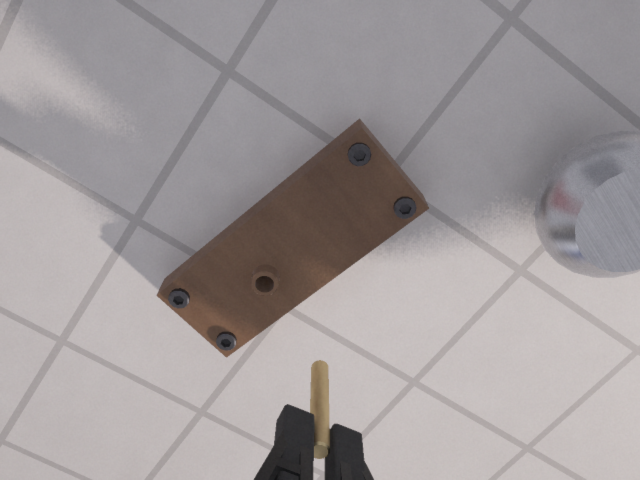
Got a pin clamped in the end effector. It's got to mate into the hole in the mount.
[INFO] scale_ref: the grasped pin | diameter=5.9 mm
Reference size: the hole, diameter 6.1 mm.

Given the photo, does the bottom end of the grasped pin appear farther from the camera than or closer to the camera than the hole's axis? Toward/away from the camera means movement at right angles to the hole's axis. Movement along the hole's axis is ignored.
farther
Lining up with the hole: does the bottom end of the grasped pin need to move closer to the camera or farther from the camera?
closer
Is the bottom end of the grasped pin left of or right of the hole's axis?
right
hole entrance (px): (264, 284)
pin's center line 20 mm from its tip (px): (319, 403)
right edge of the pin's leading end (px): (326, 367)
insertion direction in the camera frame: [0.00, -0.42, 0.91]
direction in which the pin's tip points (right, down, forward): [0.00, -0.34, 0.94]
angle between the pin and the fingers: 0°
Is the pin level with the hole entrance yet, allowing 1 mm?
yes
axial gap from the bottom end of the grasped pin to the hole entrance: 0.3 mm
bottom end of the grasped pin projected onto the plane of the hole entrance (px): (319, 366)
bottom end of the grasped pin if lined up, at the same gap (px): (264, 284)
